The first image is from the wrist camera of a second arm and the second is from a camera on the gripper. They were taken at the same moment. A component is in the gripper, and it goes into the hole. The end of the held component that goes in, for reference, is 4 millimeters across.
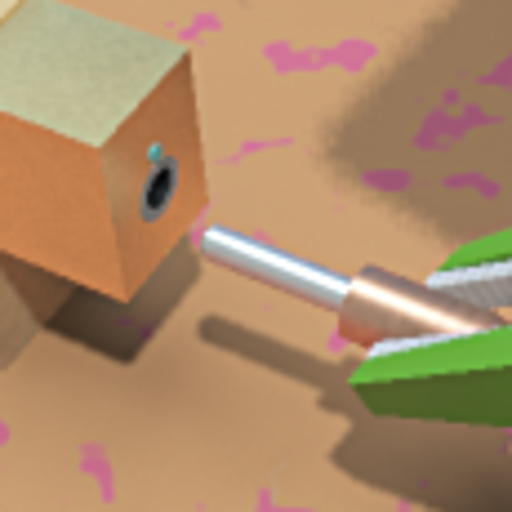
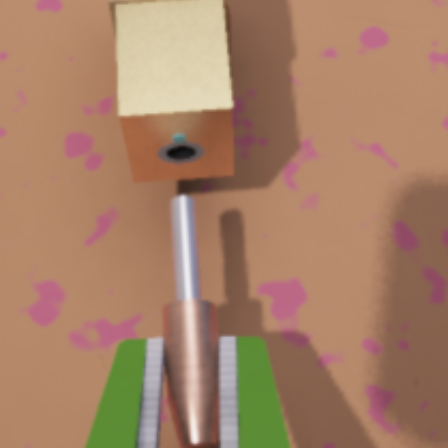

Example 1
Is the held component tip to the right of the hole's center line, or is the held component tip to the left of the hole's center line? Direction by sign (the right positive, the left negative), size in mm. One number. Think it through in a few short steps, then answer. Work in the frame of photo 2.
Tip at (182, 198), hole at (181, 152)
Gap along the axis ≈ 5.6 mm
Pushed straight in, it lands at (180, 166)
Its miss has a component of 1.6 px to the left
Scale that way ≈ 6.37 px/mm
Offset = 1.6 / 6.37 = 0.3 mm
So: -0.3

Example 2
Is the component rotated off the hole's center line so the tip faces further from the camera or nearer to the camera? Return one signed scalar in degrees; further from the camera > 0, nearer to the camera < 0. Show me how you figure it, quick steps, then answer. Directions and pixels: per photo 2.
Tip at (182, 198)
30 mm back along its center line: (194, 385)
If it were straight, that would be at (195, 384)
The difference has a component of 0.8 px further from the camera
At about 1.67 px/mm, that's 0.8 / 1.67 = 0.5 mm
Its tail end leans asin(0.5 / 30) = 1° that way, so its tip points nearer to the camera
So: -1

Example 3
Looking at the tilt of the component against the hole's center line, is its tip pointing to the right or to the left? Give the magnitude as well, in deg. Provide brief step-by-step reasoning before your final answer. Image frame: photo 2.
Tip at (182, 198)
30 mm back along its center line: (194, 385)
If it were straight, that would be at (195, 384)
The difference has a component of 1.6 px to the left
At about 6.89 px/mm, that's 1.6 / 6.89 = 0.2 mm
Its tail end leans asin(0.2 / 30) = 0° that way
So: 0°

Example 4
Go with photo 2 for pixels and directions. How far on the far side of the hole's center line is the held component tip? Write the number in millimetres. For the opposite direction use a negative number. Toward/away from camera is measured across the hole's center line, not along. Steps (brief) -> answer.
Photo 2: tip at (182, 198), hole at (181, 152)
Photo 1: tip at (207, 239), hole at (159, 188)
Let g be the gap along the axis, d the offset away from photo 2's camera, and s the offset to the right in photo 2
s ≈ -0.3 mm
In photo 2 it looks 7.1 mm out along the axis: 0.89 g + 0.46 d = 7.1
In photo 1 it looks 3.2 mm across the axis (down is positive): 0.64 d - 0.77 s = 3.2
Solving: g = 5.6 mm, d = 4.6 mm
So: 4.6
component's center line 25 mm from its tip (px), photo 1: (418, 326)
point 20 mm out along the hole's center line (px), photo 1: (326, 253)
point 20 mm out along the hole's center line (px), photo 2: (189, 273)
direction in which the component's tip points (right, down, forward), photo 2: [-0.08, -0.86, 0.50]
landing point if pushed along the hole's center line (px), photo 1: (162, 222)
